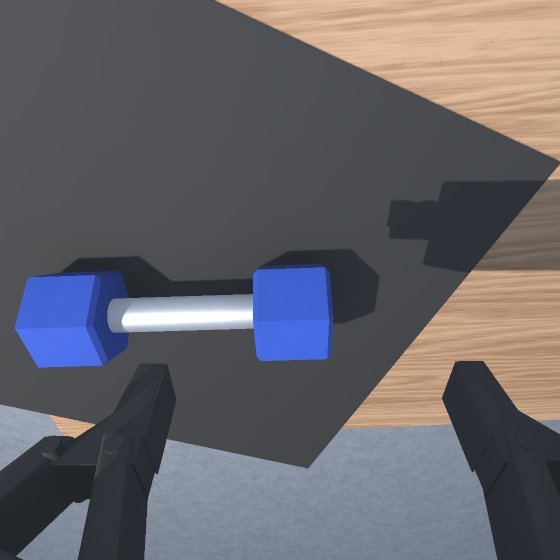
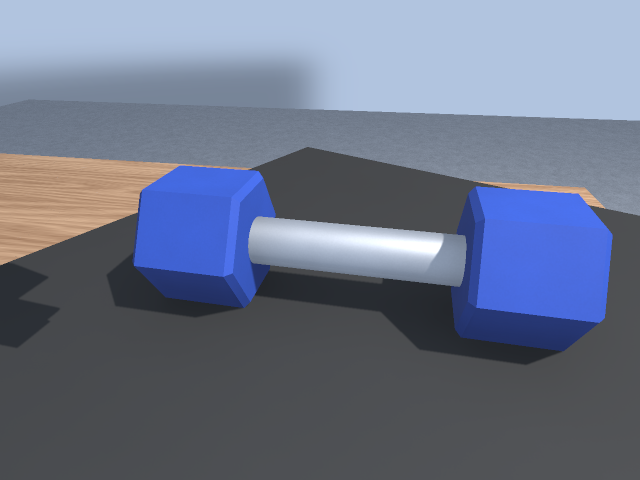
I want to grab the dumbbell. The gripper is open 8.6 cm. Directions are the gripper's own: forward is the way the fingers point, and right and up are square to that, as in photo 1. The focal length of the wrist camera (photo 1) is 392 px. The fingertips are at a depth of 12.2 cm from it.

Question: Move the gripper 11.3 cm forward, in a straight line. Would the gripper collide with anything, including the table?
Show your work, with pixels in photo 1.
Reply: Path of the gripper's tip: (310, 381) to (296, 216)
Height above the table: 15.9 cm to 4.7 cm
Nothing is in the way.
Answer: No

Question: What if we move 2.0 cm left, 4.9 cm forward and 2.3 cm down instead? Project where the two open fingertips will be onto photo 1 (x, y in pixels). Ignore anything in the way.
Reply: (160, 329) and (352, 327)

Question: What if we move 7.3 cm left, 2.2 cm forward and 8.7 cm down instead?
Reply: (61, 464) and (238, 463)

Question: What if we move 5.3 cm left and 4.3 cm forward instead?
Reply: (64, 297) and (278, 295)

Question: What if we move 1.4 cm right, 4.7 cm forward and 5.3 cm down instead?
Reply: (239, 375) and (415, 374)

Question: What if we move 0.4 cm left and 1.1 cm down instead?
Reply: (166, 403) and (428, 401)

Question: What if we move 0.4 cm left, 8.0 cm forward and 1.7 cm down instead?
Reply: (205, 277) and (377, 275)

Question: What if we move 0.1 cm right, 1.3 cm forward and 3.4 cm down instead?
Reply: (197, 413) and (418, 411)
